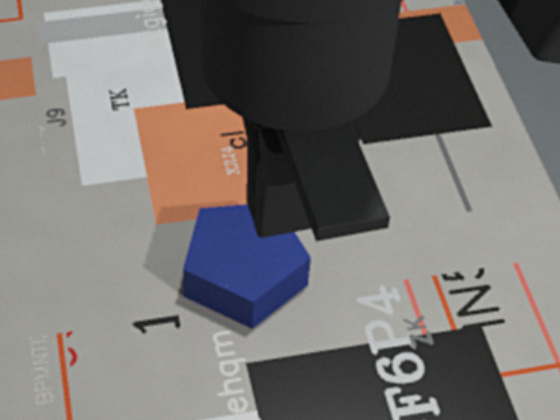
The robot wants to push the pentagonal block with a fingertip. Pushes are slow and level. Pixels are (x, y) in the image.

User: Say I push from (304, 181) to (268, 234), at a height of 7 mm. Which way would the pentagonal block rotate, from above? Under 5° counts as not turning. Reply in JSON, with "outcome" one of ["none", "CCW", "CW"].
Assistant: {"outcome": "none"}
